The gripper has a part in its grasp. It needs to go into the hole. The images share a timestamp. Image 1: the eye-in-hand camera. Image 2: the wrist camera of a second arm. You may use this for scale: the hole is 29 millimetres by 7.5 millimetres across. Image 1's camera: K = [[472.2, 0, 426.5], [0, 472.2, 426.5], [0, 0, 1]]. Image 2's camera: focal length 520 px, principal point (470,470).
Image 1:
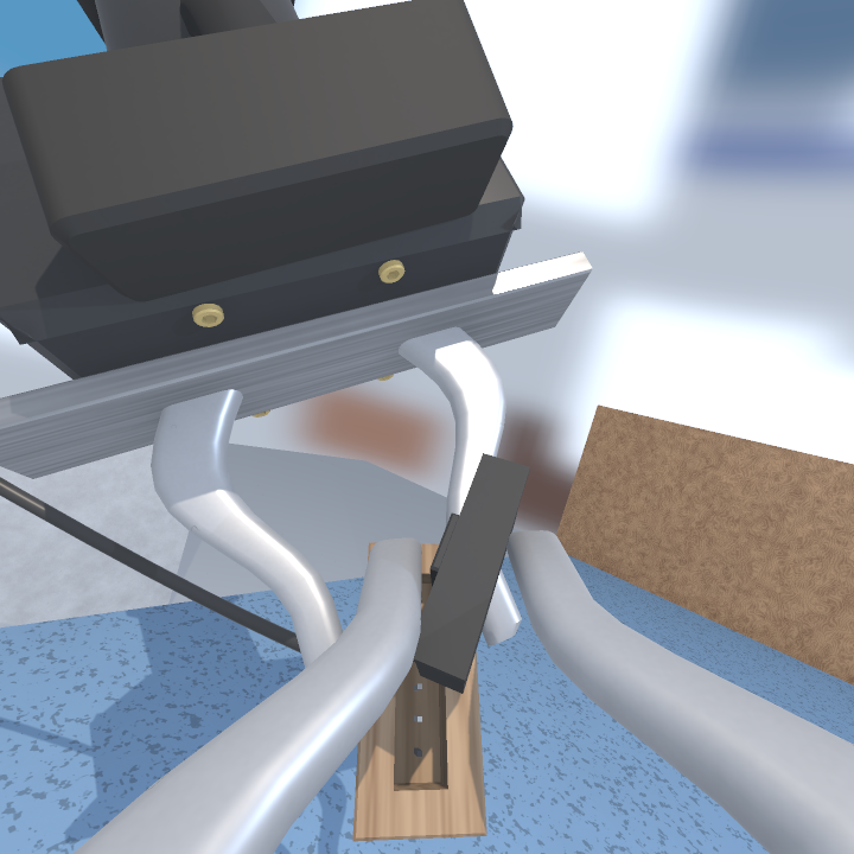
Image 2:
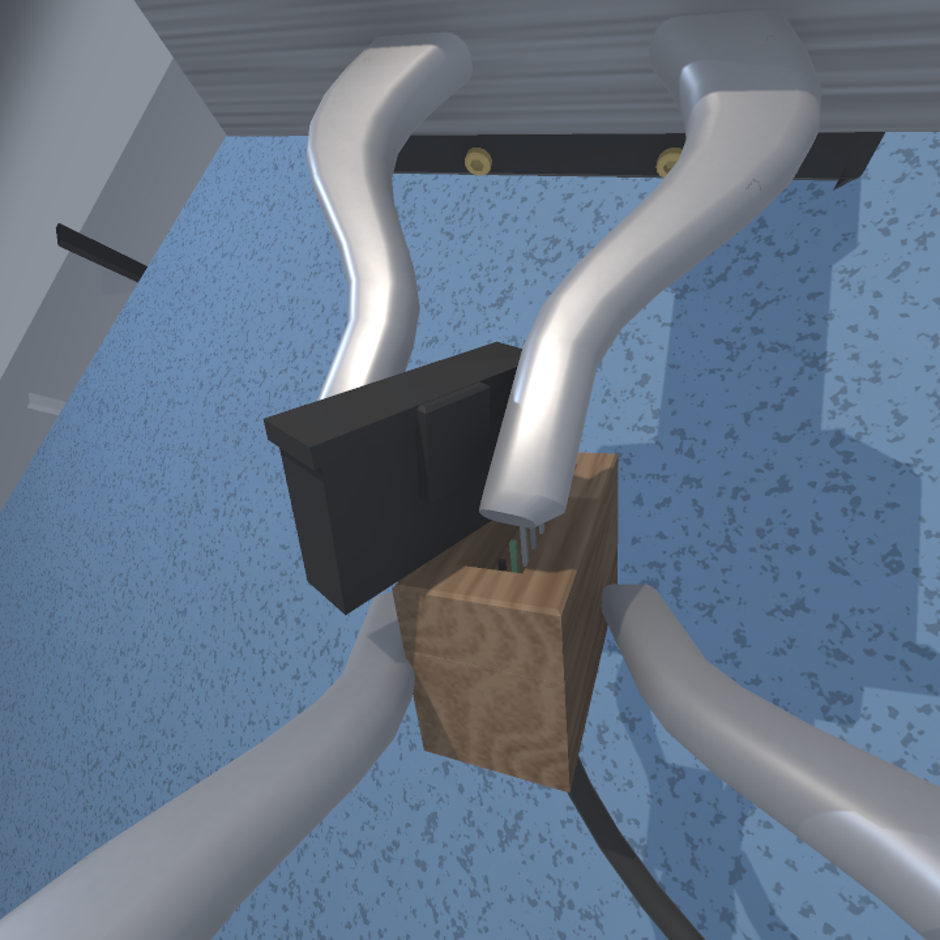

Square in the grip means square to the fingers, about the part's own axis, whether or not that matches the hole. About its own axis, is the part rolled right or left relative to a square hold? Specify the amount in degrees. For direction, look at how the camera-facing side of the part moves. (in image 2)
left, 24 deg
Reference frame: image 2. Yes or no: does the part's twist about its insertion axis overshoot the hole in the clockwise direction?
Yes
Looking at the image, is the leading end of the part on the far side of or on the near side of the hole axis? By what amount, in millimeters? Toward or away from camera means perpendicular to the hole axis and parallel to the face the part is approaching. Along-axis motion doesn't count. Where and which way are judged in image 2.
near side, 6.8 mm
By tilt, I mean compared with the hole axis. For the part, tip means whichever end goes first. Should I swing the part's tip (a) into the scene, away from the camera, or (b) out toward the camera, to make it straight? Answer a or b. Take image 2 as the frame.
b
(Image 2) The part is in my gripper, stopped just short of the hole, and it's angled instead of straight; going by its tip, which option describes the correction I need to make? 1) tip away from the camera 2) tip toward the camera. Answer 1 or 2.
2
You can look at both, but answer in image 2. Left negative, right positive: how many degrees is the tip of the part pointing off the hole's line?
-6°
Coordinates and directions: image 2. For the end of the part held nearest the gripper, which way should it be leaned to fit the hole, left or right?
left
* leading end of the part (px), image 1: (471,594)
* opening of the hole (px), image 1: (420,670)
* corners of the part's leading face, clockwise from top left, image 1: (478,513), (514,525), (462,694), (420,676)
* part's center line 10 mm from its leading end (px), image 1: (473,573)
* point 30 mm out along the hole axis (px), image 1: (451,648)
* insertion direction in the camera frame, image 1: [-0.11, 0.51, 0.85]
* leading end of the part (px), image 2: (431,535)
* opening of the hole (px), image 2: (526,506)
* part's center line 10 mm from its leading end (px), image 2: (427,461)
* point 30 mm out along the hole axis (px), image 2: (508,254)
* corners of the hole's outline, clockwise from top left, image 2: (529,461), (578,464), (522,573), (455,564)
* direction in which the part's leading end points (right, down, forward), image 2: [-0.01, 0.86, 0.52]
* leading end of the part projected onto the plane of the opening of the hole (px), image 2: (432,543)
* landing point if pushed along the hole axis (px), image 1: (470,595)
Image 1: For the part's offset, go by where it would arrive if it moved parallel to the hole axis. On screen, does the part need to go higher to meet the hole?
No
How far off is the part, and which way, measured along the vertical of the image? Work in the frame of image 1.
11.1 mm toward the top
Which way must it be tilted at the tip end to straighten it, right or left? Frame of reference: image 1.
left
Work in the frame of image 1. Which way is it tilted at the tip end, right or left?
right
